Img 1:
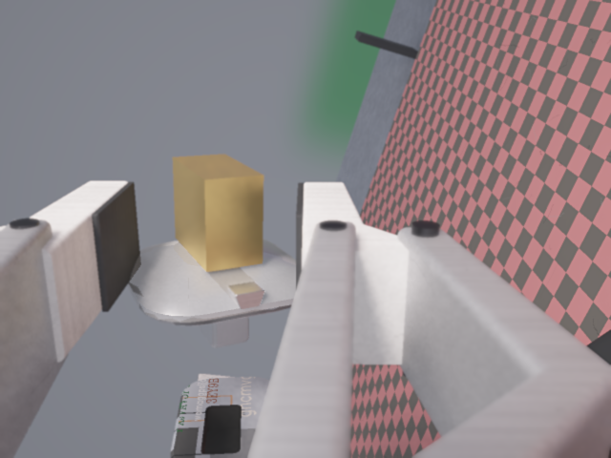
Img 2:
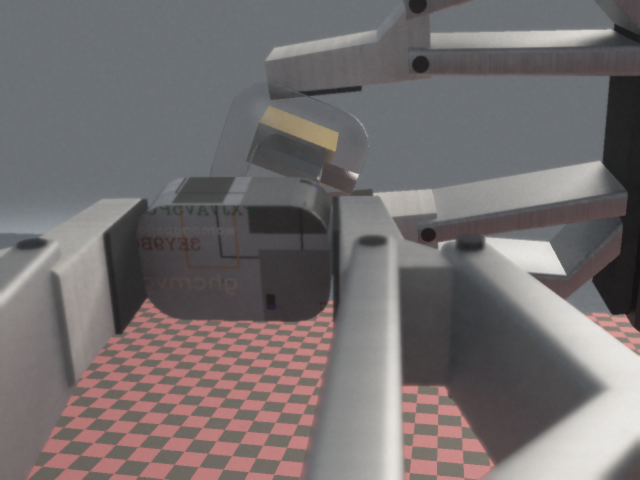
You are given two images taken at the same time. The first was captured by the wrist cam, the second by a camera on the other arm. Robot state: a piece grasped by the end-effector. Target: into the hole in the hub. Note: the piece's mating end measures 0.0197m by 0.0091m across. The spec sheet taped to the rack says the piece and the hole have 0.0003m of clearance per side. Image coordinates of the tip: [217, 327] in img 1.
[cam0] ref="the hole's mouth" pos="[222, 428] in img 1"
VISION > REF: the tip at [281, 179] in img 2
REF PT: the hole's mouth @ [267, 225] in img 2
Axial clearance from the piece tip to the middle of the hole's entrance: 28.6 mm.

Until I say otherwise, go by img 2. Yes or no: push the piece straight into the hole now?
No. Roll the piece 22° clockwise, as seen from its tail end. Then guide it straight in.

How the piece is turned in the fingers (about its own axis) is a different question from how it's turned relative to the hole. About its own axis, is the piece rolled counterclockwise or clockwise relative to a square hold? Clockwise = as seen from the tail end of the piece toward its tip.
counterclockwise
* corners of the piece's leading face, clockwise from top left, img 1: [189, 315], [221, 309], [248, 341], [213, 349]
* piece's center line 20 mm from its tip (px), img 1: [216, 250]
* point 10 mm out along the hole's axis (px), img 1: [220, 394]
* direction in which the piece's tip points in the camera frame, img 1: [-0.03, 0.95, 0.31]
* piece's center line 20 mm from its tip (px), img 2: [290, 156]
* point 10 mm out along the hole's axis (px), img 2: [273, 208]
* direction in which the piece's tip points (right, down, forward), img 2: [-0.07, 0.43, -0.90]
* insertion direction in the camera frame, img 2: [-0.07, 0.45, -0.89]
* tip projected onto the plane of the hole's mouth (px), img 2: [265, 225]
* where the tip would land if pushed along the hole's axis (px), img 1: [222, 427]
